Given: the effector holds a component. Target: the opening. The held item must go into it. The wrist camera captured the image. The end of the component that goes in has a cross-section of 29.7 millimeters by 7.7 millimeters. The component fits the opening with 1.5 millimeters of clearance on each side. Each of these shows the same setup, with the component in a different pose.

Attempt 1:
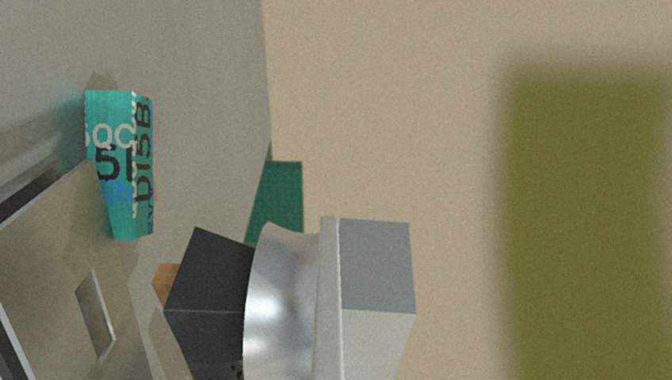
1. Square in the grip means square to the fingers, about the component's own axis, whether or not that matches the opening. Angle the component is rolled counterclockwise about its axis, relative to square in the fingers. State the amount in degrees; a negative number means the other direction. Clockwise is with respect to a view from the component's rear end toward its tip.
17
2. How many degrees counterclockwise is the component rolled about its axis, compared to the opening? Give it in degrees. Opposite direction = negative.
17
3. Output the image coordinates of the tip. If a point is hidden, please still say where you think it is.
(166, 297)
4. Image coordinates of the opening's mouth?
(97, 318)

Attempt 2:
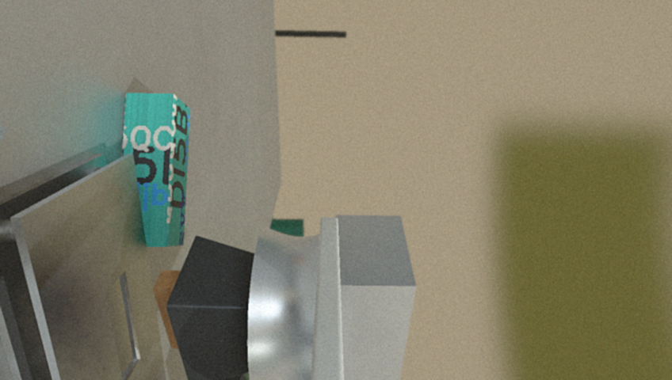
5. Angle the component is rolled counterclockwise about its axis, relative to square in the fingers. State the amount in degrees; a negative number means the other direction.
6
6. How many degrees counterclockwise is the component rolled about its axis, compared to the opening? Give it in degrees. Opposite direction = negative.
14
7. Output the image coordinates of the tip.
(166, 311)
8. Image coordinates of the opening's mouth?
(124, 328)

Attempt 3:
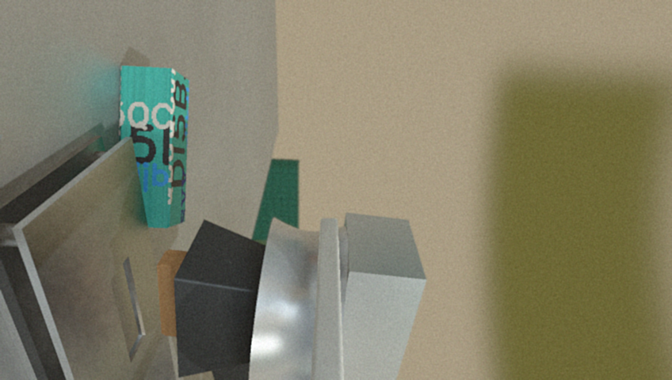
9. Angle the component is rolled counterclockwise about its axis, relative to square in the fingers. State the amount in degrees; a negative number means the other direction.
0
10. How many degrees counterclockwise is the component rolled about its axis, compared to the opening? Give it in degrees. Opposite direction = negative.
0
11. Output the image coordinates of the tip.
(163, 293)
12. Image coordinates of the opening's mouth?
(129, 310)

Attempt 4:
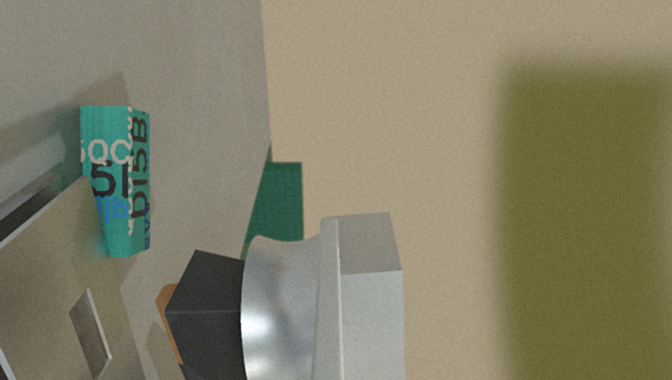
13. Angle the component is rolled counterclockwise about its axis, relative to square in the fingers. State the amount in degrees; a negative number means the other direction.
0
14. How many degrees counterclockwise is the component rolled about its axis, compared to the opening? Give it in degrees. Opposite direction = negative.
0
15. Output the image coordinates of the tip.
(171, 325)
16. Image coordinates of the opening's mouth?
(92, 337)

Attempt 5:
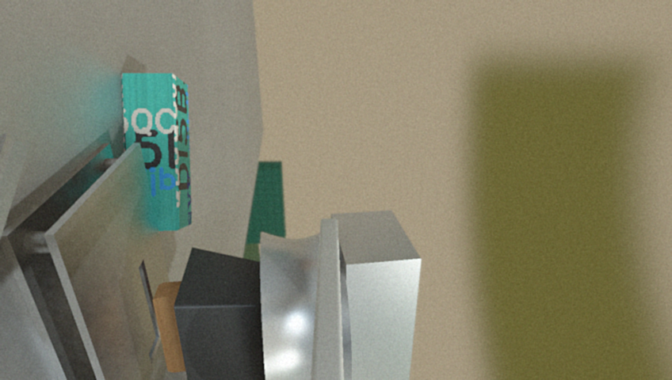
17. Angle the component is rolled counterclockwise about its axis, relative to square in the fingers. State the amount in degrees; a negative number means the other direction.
-4
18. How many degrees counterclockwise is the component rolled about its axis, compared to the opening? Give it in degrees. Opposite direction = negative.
-4
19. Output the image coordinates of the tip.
(163, 328)
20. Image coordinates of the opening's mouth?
(147, 312)

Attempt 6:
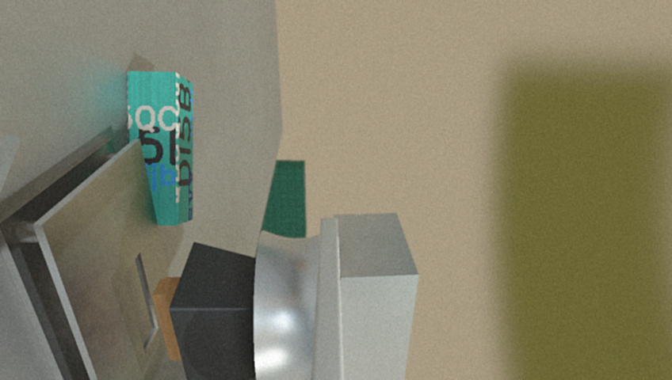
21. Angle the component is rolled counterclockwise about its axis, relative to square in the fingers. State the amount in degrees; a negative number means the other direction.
2
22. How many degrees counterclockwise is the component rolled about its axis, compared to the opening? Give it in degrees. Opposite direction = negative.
2
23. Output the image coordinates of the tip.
(164, 320)
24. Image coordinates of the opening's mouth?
(142, 304)
